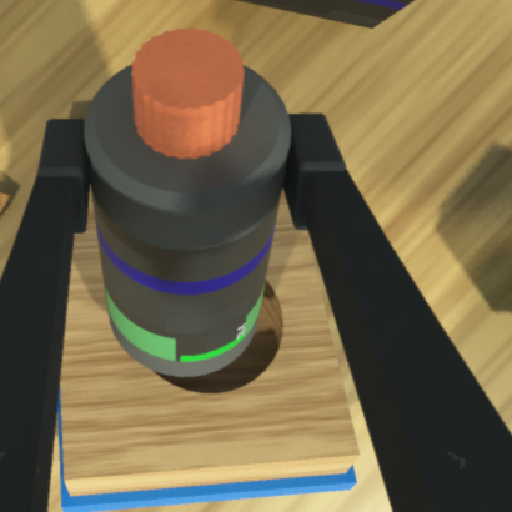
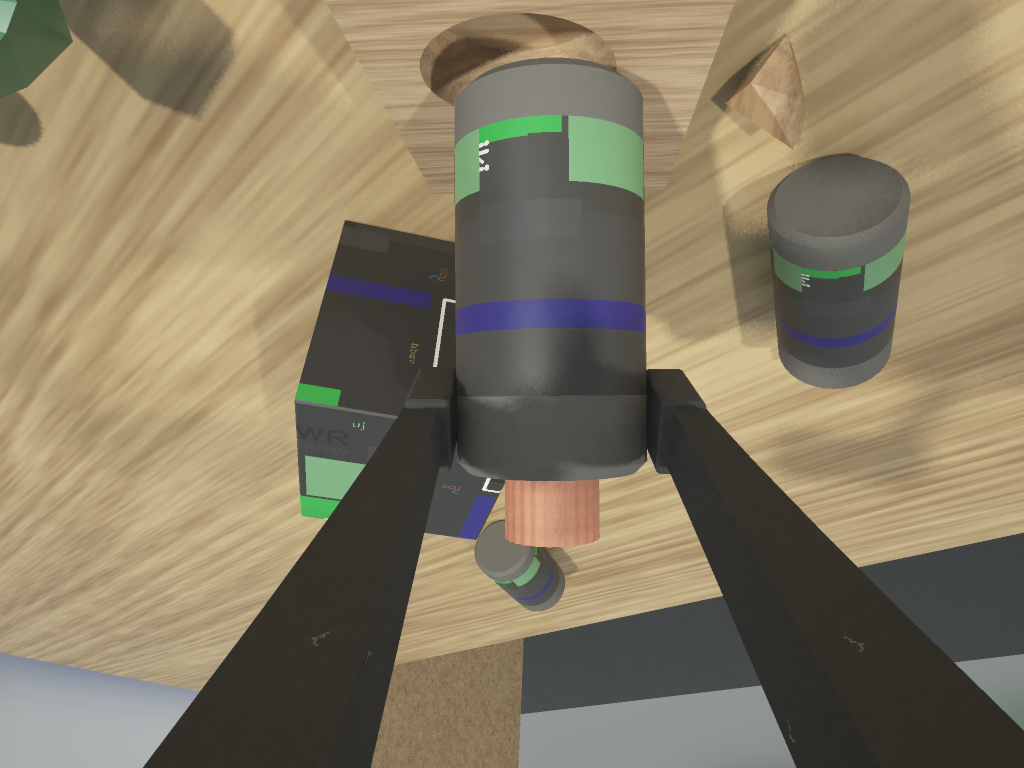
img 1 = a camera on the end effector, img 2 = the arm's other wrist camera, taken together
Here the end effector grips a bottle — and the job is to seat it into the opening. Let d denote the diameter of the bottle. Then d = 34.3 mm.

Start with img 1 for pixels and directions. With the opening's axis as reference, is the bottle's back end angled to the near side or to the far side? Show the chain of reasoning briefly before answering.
If it were straight, the bottle would be seen about 23° from end-on
It's seen about 27° from end-on
Its back end leans 27 - 23 = 4° to the far side, so its leading end points to the near side
=> Far side
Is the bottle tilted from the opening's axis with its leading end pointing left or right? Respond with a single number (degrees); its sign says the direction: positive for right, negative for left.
1
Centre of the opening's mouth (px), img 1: [205, 317]
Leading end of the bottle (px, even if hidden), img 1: [182, 309]
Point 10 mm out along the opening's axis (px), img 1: [207, 300]
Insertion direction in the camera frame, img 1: [0.05, 0.56, 0.82]
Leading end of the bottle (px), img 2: [547, 98]
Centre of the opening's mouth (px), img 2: [517, 73]
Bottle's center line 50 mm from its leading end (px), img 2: [550, 370]
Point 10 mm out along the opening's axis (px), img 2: [517, 125]
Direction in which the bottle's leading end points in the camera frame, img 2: [-0.01, -1.00, 0.02]
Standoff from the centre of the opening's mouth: 4.6 mm
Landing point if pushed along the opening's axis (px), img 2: [548, 74]
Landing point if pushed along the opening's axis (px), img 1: [181, 316]
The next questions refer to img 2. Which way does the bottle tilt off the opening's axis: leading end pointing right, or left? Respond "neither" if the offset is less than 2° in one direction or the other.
neither
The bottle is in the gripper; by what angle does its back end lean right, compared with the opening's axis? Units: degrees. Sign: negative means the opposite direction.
1
